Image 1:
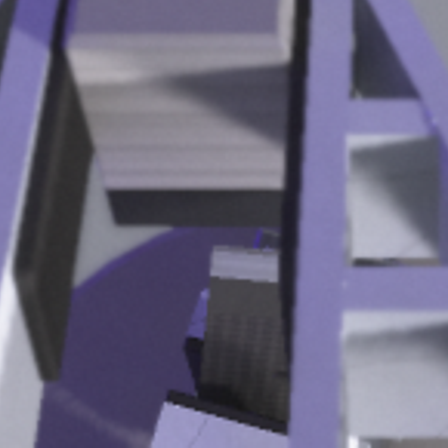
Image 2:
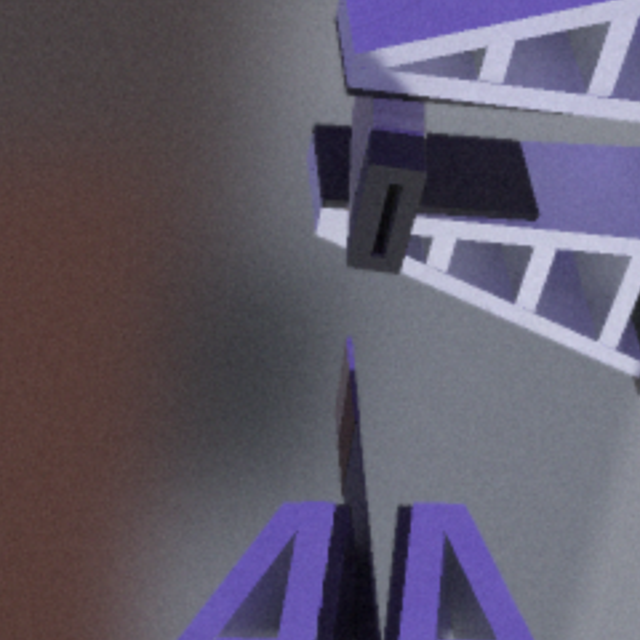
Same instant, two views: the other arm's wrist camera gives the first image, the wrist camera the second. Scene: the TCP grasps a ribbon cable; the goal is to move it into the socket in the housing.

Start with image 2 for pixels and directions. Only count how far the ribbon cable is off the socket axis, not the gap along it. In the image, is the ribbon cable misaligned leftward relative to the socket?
Yes
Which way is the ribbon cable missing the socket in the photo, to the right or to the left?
It's missing it to the left.
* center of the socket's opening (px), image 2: (385,221)
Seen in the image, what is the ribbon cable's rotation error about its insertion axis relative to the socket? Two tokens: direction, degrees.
anticlockwise 3
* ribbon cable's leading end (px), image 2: (343,374)
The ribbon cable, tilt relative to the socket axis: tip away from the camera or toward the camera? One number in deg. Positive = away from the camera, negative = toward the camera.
6
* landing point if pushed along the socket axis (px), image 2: (348,236)
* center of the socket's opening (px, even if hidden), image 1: (212,189)
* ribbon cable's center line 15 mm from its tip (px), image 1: (253,342)
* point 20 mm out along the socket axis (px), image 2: (383,386)
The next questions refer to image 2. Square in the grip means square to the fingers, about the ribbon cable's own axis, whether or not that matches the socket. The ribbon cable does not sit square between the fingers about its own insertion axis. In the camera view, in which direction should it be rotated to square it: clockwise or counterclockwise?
Counterclockwise
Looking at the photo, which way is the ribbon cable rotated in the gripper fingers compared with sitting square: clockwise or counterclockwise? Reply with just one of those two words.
clockwise
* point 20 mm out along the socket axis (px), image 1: (233,307)
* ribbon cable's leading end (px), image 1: (266,252)
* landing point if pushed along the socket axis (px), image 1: (252,149)
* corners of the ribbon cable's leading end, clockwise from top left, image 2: (346,337), (351,337), (340,410), (334,410)
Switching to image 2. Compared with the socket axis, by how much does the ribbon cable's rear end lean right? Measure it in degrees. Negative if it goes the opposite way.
5
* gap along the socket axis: 17 mm
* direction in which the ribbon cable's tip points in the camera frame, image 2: [-0.16, -0.59, 0.79]
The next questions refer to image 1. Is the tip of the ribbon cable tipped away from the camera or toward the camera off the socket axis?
away
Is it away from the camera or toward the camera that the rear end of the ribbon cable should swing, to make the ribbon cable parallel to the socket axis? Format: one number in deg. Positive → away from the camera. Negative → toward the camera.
3
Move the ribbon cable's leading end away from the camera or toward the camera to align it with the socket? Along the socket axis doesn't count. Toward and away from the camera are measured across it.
toward
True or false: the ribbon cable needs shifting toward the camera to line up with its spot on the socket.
True
